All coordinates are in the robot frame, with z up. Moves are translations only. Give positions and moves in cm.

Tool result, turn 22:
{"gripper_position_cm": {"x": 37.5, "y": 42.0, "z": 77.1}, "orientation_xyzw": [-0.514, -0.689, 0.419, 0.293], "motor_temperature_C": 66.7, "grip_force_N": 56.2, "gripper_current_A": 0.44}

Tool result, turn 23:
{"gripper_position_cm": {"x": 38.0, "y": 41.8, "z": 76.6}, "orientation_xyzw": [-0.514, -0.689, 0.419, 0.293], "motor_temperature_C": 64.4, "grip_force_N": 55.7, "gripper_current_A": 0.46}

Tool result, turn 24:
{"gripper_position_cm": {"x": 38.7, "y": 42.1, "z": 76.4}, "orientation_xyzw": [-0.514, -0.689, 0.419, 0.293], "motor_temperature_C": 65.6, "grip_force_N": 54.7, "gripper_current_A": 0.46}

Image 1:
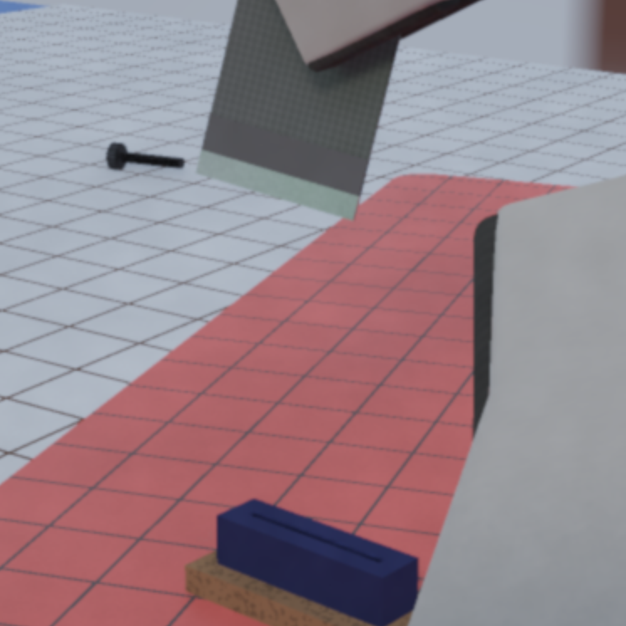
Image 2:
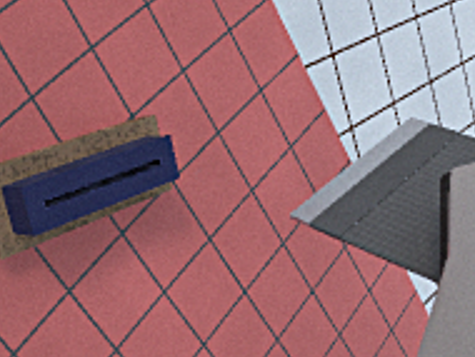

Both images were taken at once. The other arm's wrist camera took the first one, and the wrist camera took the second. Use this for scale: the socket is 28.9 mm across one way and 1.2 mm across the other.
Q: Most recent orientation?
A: [-0.514, -0.689, 0.419, 0.293]
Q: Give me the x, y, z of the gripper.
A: {"x": 38.7, "y": 42.1, "z": 76.4}
